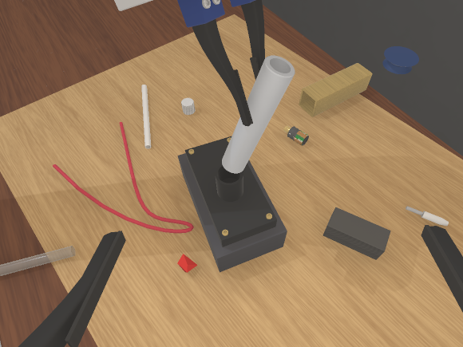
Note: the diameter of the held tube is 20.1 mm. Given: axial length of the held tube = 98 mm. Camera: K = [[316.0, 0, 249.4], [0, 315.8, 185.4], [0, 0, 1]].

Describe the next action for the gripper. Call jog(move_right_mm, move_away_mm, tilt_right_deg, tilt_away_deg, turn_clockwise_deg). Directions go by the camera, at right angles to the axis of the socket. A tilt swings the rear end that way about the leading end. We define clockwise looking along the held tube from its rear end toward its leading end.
jog(-3.9, 0.5, -18, 0, 0)
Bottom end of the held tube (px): [233, 163]
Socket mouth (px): [229, 173]
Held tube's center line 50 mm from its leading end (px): [253, 121]
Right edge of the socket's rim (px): [241, 172]
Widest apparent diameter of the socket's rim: 24 px
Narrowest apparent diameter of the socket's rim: 19 px
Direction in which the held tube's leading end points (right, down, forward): [-0.33, 0.54, 0.77]
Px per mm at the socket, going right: 1.1
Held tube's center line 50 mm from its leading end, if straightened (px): [231, 120]
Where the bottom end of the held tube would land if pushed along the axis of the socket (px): [233, 173]
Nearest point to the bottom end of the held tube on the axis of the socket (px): [228, 163]
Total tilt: 18 deg
